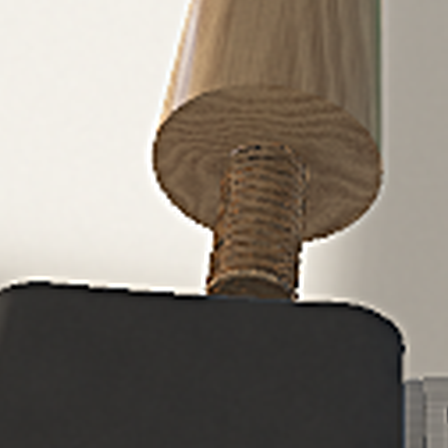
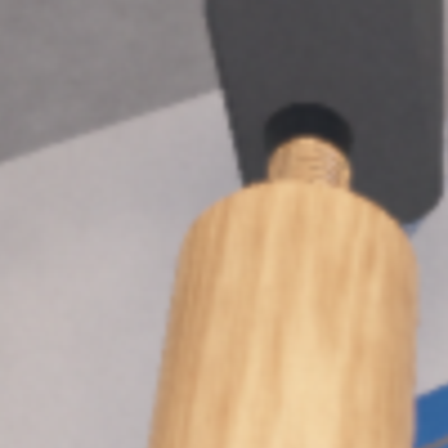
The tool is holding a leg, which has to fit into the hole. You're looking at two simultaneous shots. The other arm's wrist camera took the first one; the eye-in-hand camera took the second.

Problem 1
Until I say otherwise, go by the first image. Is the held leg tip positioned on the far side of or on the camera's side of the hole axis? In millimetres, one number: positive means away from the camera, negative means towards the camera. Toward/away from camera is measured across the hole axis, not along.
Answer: +0.6
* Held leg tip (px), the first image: (250, 303)
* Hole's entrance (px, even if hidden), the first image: (242, 347)
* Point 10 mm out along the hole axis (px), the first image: (252, 272)
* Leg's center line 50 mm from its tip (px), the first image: (285, 11)
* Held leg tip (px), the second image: (308, 170)
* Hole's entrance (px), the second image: (307, 139)
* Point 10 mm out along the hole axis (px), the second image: (301, 188)
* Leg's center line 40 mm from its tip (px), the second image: (284, 408)
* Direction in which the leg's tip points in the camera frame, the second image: [0.03, -0.61, 0.79]
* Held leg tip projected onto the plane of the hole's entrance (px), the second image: (312, 139)
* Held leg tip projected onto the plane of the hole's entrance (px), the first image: (243, 351)
